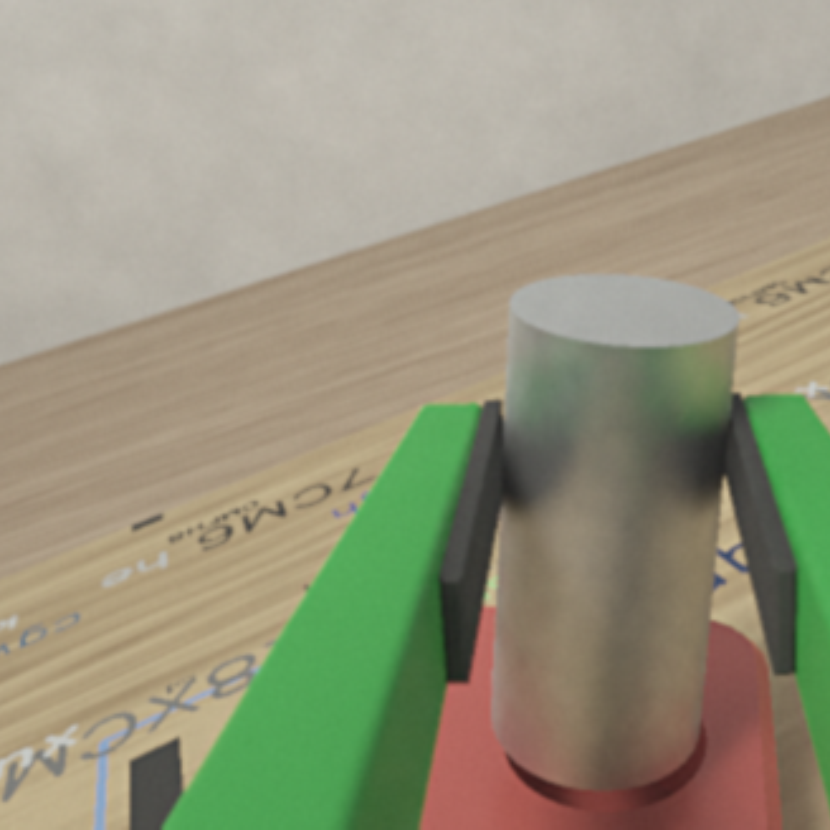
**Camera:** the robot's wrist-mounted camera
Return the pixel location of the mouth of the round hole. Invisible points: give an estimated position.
(605, 735)

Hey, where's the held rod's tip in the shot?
(595, 713)

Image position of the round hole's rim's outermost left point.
(503, 735)

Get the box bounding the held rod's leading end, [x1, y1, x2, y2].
[491, 650, 699, 790]

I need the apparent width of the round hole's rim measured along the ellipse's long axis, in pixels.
203

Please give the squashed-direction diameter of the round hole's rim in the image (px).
139

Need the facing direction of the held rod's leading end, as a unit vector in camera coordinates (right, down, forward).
[-0.06, 0.97, 0.23]

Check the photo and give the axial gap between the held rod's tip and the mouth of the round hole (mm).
5.8

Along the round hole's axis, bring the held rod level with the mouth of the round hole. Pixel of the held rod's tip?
(595, 755)

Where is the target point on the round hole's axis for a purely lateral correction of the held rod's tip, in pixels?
(605, 695)

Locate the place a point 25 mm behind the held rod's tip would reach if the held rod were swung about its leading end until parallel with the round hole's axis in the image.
(596, 526)

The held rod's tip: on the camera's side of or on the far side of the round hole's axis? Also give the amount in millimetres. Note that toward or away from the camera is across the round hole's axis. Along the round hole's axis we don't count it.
3.5 mm to the camera's side

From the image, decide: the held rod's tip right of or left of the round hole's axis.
left

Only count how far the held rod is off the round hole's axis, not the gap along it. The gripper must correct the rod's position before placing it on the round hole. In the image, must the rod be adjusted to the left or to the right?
To the right

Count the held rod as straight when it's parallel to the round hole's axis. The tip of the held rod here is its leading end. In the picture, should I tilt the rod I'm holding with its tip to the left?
No

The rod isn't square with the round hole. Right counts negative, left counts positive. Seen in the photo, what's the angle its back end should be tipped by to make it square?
3°
